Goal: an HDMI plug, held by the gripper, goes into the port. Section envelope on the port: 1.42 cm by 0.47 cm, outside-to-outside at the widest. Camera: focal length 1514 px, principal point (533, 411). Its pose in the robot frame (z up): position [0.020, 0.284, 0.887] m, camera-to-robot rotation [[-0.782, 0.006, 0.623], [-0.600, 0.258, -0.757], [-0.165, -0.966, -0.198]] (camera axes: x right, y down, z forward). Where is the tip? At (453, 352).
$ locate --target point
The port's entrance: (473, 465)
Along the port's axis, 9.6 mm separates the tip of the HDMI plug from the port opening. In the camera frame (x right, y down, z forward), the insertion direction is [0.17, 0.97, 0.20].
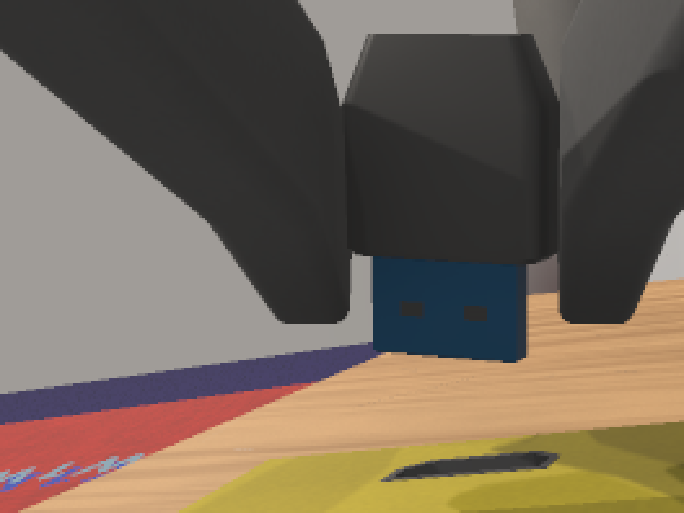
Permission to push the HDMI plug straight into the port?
No. Swing the HDMI plug's tail end 9° left and 4° to the far side, pivoting on its tip. Roll it 2° counterclockwise, as seen from its tail end. Shift the HDMI plug 4.7 mm to the near side. Then slide it straight in.
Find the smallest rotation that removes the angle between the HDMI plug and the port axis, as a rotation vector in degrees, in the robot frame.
[-3, 9, 0]
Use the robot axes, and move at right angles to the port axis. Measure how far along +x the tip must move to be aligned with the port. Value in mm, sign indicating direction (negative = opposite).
-3.1
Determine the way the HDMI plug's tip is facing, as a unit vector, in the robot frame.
[0.16, 0.06, -0.98]
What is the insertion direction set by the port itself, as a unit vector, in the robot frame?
[0.00, 0.00, -1.00]
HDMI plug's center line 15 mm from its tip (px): (451, 187)
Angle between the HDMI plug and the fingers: 59°
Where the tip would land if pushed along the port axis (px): (472, 454)
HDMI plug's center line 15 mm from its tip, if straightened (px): (424, 189)
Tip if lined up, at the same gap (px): (455, 360)
